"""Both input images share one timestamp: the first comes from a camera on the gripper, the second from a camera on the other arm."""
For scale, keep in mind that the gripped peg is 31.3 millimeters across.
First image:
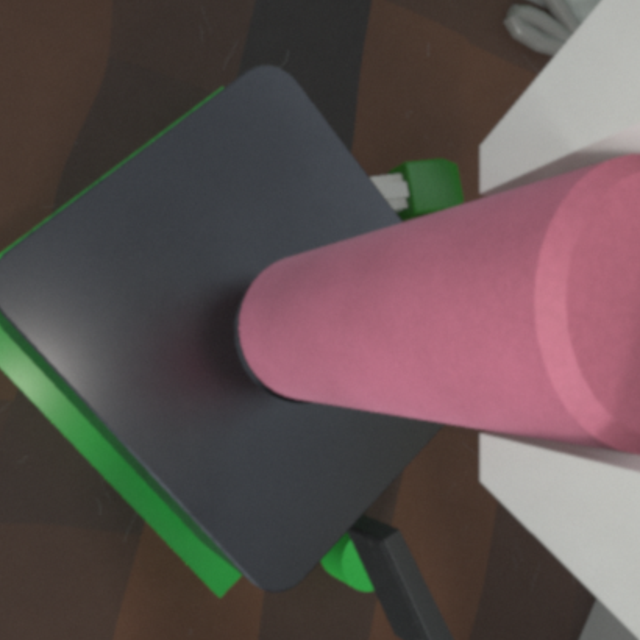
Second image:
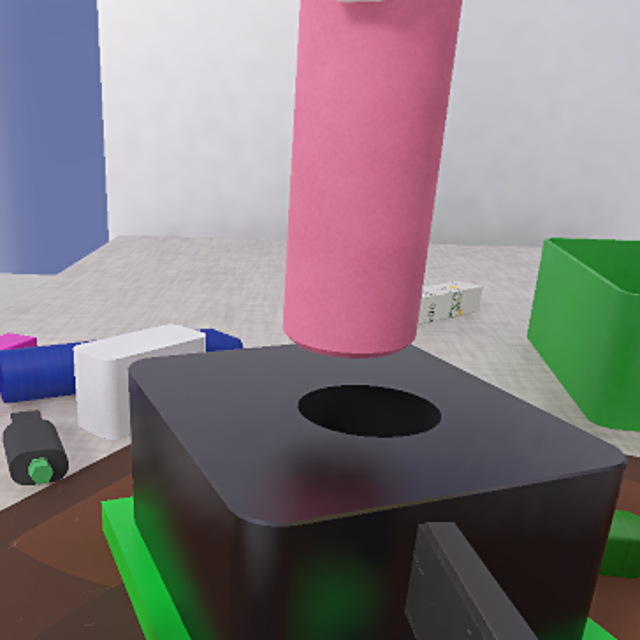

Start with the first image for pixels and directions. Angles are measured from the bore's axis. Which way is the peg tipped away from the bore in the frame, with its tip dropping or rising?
rising
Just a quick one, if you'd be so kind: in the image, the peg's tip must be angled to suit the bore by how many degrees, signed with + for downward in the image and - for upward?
+3°
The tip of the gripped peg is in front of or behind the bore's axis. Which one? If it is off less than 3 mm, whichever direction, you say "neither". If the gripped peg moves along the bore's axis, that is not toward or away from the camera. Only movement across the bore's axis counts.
In front
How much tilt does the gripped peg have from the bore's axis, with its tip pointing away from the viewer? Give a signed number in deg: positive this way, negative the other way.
-1
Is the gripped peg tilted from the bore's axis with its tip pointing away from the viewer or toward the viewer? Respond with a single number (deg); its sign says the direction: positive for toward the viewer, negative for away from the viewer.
1
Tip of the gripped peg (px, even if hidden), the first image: (304,327)
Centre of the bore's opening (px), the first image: (302,332)
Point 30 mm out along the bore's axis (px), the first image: (356,322)
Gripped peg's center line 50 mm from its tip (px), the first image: (429,319)
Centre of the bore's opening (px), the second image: (368,408)
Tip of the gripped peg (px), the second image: (347,337)
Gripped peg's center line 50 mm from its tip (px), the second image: (369,108)
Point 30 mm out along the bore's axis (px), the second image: (380,286)
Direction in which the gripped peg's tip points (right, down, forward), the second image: [-0.01, 0.89, 0.45]
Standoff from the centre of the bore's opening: 17.2 mm
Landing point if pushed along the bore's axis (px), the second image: (342,405)
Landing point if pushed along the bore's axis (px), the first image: (277,333)
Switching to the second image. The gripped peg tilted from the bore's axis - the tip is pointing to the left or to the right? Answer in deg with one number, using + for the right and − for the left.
-1
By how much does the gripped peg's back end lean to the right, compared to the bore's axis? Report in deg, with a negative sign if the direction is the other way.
1
